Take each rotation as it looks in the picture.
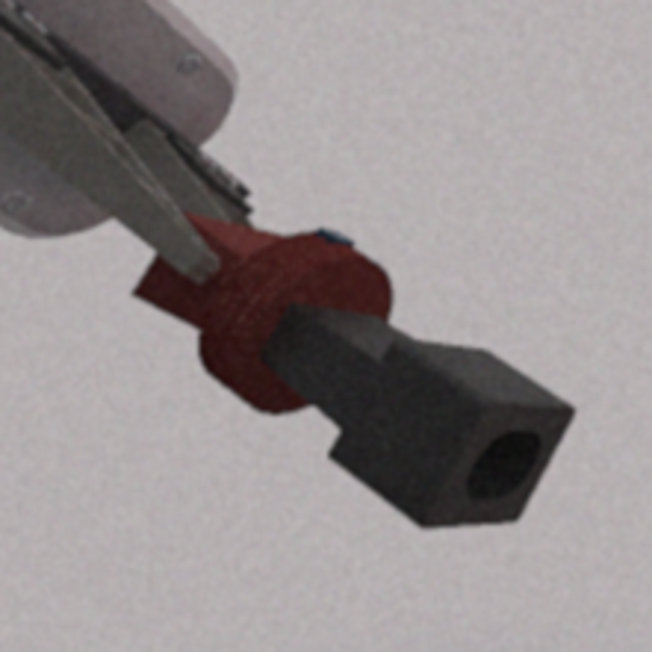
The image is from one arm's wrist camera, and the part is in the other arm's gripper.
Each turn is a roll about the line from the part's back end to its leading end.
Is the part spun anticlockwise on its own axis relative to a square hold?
yes
